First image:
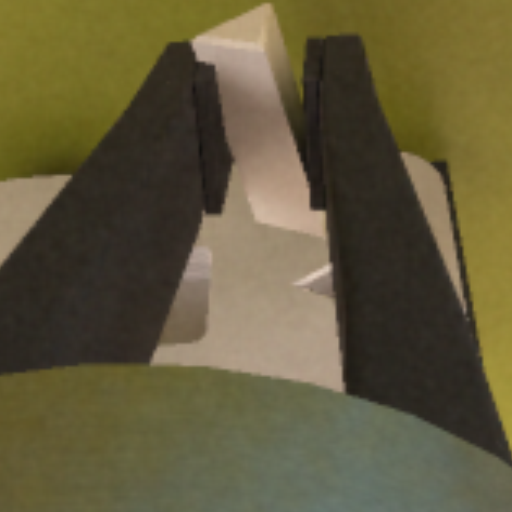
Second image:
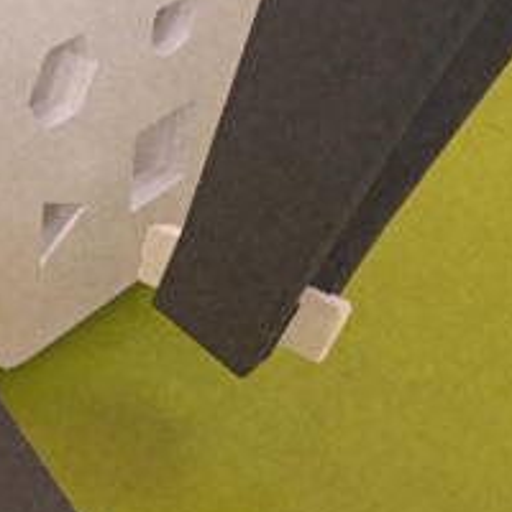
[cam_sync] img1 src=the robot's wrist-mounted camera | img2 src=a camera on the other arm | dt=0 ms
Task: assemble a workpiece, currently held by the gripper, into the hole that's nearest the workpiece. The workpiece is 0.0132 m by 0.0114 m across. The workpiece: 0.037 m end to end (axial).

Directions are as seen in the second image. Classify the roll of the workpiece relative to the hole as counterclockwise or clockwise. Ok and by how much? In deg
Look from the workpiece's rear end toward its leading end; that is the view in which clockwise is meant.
2.4° clockwise
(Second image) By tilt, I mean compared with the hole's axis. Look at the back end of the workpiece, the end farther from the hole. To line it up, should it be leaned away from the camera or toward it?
Toward it
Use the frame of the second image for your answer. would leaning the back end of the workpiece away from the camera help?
no
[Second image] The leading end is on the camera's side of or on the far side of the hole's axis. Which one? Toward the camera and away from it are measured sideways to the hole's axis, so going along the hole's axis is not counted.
Far side
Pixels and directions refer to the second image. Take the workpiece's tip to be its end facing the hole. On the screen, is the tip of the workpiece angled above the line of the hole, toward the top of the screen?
No
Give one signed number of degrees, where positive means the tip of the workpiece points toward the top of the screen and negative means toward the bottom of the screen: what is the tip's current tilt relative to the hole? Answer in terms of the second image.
-3.3
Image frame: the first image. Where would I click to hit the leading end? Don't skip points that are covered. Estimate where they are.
(304, 216)
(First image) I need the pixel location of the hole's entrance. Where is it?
(347, 279)
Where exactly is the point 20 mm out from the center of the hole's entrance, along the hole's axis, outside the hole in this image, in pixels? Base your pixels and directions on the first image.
(341, 196)
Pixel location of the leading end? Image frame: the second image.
(150, 242)
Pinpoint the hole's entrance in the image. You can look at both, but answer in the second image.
(57, 224)
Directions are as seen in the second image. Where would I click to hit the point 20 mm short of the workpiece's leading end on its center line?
(249, 286)
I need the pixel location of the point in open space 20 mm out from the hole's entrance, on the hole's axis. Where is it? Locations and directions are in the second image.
(139, 267)
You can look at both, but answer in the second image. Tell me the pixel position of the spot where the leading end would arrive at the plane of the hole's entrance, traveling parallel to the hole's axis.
(78, 205)
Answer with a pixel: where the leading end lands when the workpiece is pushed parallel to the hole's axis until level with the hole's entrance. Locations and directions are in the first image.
(311, 289)
